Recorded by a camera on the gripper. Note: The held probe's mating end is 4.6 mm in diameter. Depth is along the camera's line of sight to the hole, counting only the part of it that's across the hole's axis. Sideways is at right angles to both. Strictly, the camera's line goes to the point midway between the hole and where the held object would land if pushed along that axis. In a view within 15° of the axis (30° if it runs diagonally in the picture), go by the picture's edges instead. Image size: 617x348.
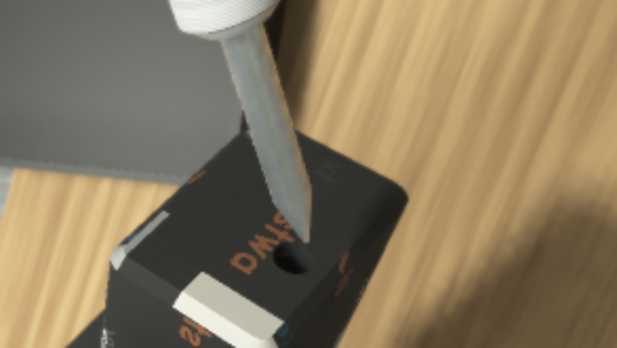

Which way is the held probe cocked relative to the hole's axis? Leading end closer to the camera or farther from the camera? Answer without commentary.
closer
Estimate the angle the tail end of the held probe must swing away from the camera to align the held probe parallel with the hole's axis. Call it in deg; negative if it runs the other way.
-4
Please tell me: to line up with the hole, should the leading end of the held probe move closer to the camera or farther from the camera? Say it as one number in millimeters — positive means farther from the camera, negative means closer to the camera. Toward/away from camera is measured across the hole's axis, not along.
2
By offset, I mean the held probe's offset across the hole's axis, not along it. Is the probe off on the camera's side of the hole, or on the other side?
the camera's side
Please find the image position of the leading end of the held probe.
(306, 241)
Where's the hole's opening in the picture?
(293, 258)
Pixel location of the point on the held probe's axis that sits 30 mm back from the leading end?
(236, 16)
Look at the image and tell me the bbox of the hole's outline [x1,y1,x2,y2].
[272, 242, 314, 274]
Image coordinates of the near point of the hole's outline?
(288, 272)
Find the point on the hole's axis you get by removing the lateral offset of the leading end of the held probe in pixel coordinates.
(305, 225)
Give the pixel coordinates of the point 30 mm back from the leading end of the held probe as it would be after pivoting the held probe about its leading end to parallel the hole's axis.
(385, 31)
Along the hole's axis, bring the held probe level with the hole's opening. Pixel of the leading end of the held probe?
(294, 273)
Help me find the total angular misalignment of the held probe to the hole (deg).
29 deg
